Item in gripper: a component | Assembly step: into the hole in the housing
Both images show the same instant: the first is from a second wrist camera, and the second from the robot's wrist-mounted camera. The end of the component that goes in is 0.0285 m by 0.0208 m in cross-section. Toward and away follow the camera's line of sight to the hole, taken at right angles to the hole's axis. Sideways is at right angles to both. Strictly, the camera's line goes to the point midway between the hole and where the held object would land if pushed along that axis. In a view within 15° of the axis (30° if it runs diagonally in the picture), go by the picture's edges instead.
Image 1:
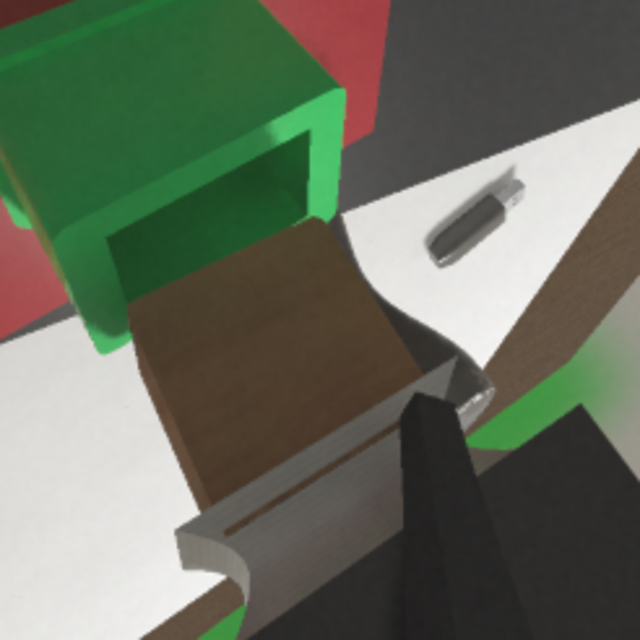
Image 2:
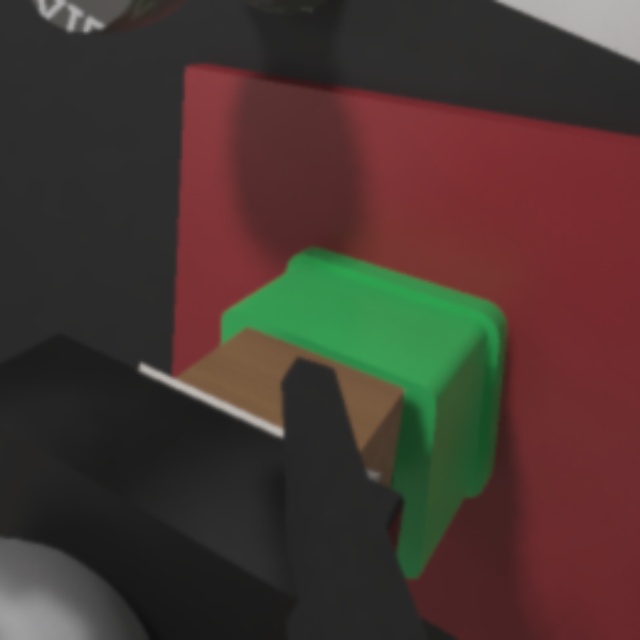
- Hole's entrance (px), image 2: (313, 435)

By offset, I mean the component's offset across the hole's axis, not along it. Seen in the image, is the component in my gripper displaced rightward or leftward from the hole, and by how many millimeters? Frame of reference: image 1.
Leftward, 4.4 mm

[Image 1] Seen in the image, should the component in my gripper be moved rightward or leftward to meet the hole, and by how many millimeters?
Rightward, 4.4 mm
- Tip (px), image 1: (225, 289)
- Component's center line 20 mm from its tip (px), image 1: (293, 418)

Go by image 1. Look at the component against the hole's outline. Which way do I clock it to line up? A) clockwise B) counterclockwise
B

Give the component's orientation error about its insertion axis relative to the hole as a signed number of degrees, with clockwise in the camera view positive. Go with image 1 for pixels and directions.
2°

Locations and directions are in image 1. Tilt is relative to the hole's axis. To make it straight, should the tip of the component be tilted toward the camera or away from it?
The tip should be tilted 2° away from the camera.

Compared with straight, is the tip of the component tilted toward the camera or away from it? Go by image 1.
The tip is tilted 2° toward the camera.
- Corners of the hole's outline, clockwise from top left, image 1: (105, 237), (310, 127), (307, 216), (132, 319)
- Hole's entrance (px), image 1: (220, 225)

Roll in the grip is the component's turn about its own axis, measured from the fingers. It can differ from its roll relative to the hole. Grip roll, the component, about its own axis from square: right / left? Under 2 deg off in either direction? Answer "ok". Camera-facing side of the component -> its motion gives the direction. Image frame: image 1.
Left
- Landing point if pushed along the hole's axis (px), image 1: (208, 263)

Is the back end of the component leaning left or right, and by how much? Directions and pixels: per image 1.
Left, 5°

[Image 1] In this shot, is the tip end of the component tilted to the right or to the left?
It's tilted to the right.
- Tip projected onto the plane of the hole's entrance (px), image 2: (329, 398)

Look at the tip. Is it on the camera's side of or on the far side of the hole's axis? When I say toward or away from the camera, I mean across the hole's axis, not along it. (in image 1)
Far side

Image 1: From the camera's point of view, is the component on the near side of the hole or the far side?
The far side.
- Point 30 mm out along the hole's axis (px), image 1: (348, 406)
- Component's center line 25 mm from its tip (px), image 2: (242, 492)
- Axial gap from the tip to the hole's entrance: 4.9 mm

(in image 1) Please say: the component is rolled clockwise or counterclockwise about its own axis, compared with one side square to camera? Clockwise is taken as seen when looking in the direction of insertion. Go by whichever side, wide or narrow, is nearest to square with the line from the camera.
Clockwise
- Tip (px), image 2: (316, 412)

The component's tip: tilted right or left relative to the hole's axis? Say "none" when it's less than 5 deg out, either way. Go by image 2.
none

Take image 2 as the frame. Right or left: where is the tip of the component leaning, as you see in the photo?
left
